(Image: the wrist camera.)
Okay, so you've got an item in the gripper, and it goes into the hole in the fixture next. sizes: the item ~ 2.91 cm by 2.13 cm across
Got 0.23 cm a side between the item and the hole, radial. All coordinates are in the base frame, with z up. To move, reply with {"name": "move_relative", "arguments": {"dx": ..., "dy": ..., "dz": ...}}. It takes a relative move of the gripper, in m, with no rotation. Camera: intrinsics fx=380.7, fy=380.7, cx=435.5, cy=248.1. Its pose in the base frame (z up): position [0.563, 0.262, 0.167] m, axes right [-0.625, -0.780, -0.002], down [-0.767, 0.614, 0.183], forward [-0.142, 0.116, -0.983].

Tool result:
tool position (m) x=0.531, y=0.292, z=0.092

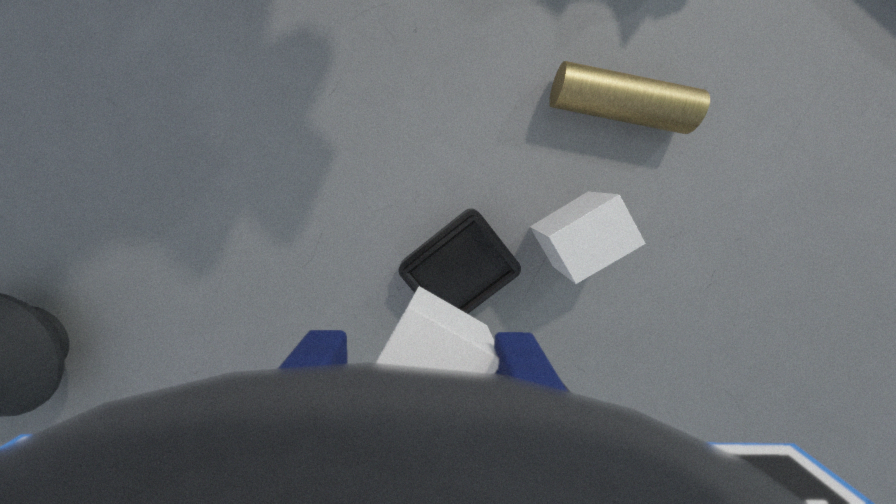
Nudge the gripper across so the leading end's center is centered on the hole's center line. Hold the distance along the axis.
{"name": "move_relative", "arguments": {"dx": -0.002, "dy": -0.015, "dz": 0.000}}
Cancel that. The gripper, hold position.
{"name": "move_relative", "arguments": {"dx": 0.000, "dy": 0.000, "dz": 0.000}}
